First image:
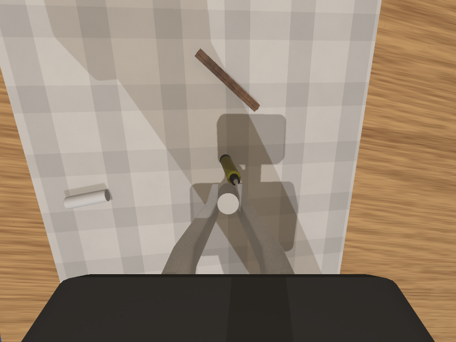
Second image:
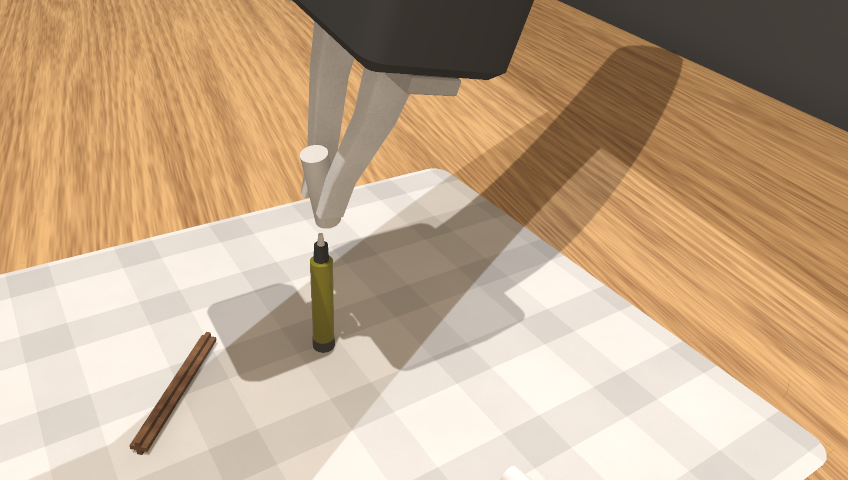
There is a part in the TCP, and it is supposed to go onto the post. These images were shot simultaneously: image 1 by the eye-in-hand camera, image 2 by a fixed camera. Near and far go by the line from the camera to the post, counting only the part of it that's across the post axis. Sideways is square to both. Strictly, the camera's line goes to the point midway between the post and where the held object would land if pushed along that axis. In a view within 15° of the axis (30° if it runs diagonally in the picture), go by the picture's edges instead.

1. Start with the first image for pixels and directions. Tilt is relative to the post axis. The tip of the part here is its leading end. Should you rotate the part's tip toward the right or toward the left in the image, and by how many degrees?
Toward the left, 2.4°
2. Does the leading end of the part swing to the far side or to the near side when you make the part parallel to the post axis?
Near side
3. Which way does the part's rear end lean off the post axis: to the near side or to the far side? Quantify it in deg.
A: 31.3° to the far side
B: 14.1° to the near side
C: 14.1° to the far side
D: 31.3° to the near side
B
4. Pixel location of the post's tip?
(236,184)
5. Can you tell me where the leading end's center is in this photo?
(227,191)
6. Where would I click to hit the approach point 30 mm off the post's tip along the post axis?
(245,202)
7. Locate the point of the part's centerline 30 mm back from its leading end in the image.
(228,201)
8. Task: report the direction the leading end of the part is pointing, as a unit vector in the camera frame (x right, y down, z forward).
[0.00, -0.10, 1.00]
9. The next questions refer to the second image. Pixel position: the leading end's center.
(328,220)
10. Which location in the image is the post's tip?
(320,234)
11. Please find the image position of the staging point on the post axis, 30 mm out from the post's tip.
(318,173)
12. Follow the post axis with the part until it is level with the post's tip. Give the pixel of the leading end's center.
(328,242)
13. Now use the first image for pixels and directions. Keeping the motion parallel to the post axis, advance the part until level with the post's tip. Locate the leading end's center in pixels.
(225,184)
